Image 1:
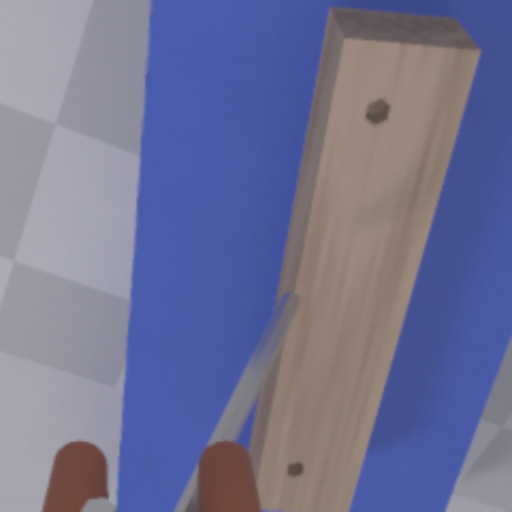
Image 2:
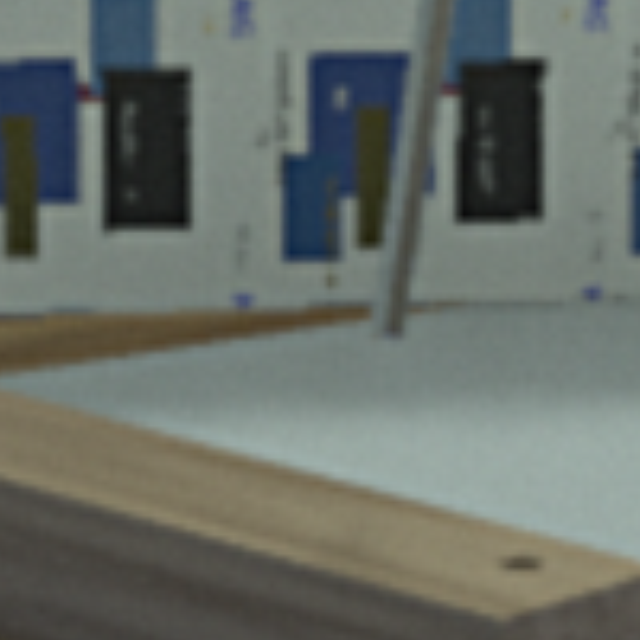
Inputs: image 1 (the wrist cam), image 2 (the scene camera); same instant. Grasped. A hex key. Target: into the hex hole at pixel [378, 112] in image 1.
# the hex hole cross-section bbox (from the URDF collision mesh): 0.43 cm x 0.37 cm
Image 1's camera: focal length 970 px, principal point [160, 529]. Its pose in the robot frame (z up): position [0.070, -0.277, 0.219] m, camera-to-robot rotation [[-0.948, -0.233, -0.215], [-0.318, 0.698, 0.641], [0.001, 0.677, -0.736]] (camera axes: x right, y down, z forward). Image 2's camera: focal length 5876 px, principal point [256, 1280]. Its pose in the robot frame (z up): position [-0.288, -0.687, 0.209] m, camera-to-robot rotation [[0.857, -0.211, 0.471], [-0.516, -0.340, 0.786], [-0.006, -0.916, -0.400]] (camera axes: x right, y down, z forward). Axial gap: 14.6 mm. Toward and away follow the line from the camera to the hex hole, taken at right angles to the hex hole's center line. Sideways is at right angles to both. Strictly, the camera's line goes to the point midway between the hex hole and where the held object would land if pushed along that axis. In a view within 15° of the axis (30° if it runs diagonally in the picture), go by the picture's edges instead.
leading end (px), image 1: [291, 299]
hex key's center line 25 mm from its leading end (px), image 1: [250, 383]
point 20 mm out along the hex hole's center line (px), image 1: [399, 158]
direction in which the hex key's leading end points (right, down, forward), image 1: [0.36, -0.70, 0.61]
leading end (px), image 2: [386, 337]
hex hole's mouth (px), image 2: [519, 562]
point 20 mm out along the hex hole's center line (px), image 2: [522, 358]
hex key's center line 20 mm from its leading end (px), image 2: [416, 137]
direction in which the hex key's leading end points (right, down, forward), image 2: [-0.15, 0.99, 0.06]
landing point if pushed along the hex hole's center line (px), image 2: [386, 480]
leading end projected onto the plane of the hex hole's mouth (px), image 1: [284, 261]
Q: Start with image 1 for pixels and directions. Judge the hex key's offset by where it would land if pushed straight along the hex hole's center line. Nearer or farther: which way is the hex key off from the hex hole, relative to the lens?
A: Farther
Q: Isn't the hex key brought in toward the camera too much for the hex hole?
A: No
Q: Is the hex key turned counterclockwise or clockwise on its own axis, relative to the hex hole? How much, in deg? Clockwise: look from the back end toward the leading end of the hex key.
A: 5° counterclockwise
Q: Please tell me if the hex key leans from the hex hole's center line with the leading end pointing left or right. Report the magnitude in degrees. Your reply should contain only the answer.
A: 22° right
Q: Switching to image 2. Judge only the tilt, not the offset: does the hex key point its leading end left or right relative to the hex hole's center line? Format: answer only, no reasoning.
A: left
